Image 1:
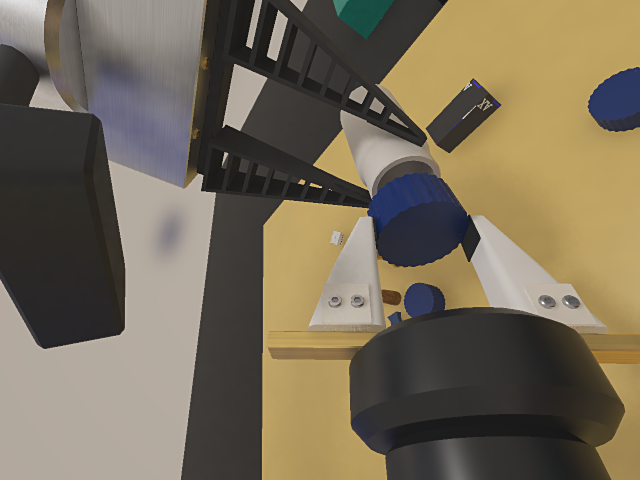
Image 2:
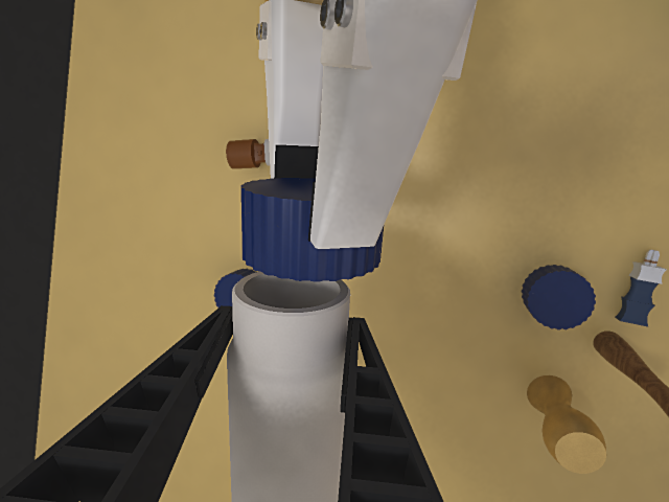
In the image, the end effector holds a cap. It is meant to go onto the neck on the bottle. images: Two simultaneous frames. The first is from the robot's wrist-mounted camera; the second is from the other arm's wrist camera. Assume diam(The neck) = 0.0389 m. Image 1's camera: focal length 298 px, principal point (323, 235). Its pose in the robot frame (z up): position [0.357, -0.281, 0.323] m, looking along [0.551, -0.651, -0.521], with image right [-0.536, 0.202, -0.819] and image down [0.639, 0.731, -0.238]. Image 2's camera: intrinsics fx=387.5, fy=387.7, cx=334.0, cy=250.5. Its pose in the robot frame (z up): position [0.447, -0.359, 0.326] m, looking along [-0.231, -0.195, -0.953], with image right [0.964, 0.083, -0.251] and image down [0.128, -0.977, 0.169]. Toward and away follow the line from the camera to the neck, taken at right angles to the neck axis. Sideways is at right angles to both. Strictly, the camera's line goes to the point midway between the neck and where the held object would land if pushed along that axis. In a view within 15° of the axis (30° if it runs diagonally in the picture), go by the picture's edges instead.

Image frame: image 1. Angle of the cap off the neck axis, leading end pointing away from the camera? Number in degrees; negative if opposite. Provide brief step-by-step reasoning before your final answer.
Leading end at (408, 208)
20 mm back along its center line: (420, 234)
If it were straight, that would be at (421, 234)
The difference has a component of 0.1 px toward the camera
At about 1.33 px/mm, that's 0.1 / 1.33 = 0.1 mm
Its rear end leans asin(0.1 / 20) = 0° that way
So: 0
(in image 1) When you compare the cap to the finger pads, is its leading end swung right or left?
left
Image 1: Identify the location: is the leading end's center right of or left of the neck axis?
left
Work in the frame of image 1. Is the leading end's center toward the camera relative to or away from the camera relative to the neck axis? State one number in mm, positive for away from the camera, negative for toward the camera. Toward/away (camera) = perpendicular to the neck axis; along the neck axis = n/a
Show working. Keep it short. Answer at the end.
Image 1: leading end at (408, 208), neck at (405, 186)
Image 2: leading end at (312, 255), neck at (292, 287)
Let g be the gap along the axis, d the offset away from image 1's camera, and s the offset to the right in image 1
s ≈ -3.8 mm
In image 1 it looks 10.9 mm out along the axis: 0.66 g + 0.75 d + 0.01 s = 10.9
In image 2 it looks 10.4 mm out along the axis: 0.92 g + 0.27 d + 0.29 s = 10.4
Solving: g = 11.1 mm, d = 4.8 mm
So: 4.8
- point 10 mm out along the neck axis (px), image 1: (411, 197)
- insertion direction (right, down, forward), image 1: [-0.11, -0.70, 0.71]
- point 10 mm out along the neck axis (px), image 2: (293, 258)
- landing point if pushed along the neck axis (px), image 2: (310, 286)
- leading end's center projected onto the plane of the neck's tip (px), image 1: (402, 195)
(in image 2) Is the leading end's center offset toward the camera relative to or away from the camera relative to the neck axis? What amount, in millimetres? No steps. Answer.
away, 0.7 mm
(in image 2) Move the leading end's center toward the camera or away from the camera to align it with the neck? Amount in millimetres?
toward, 0.7 mm
